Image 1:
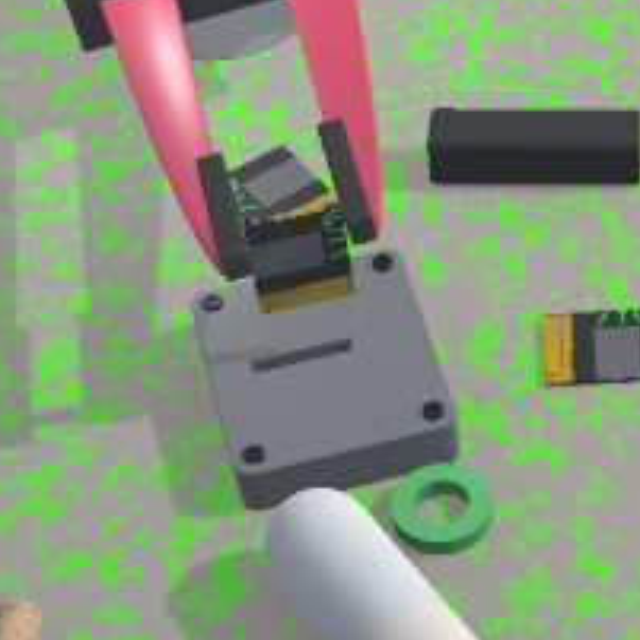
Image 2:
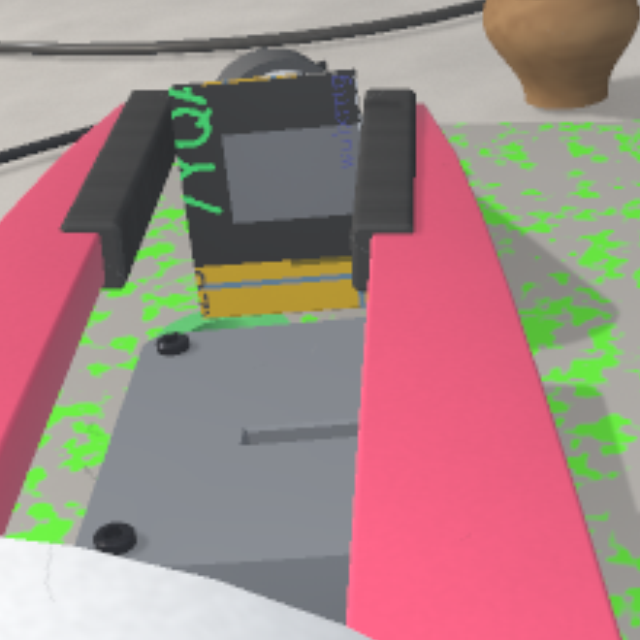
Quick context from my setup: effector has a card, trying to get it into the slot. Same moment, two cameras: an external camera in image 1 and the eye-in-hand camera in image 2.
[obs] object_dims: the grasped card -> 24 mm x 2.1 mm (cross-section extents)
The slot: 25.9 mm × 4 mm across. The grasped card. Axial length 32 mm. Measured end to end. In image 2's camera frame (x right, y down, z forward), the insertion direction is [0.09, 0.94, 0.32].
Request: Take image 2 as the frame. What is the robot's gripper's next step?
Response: Swing the card's back end 2.5° towards the camera, pivoting on its bottom. Move the card 4 mm right and 1 mm towards the camera. Then push it straight in.
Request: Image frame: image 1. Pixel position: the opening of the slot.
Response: (301, 355)
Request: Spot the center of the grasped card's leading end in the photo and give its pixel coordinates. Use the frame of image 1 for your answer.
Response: (307, 302)
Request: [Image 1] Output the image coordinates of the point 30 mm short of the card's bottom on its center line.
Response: (293, 220)
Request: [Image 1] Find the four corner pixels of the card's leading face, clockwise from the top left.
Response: (259, 309), (354, 288), (355, 294), (261, 315)
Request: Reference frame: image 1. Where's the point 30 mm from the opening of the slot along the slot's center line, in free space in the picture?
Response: (285, 273)
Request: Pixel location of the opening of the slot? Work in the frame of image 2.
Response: (337, 428)
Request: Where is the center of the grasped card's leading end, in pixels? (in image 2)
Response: (290, 310)
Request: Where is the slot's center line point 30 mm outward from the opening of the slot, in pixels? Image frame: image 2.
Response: (310, 231)
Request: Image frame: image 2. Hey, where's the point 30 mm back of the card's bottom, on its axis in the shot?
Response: (263, 93)
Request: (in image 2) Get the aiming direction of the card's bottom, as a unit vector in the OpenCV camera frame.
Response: [0.09, 0.96, 0.28]
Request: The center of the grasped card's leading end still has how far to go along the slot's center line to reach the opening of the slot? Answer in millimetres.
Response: 19 mm
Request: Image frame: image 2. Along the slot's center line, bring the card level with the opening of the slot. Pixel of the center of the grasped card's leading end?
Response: (308, 429)
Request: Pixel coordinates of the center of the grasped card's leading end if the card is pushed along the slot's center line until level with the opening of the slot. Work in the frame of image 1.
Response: (316, 352)
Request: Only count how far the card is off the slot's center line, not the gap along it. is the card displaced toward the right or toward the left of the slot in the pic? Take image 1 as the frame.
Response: toward the right
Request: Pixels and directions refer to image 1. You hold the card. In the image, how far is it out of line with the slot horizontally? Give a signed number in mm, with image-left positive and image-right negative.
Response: -4 mm
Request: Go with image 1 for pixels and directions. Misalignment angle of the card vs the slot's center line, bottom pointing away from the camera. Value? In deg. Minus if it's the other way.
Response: 2.6
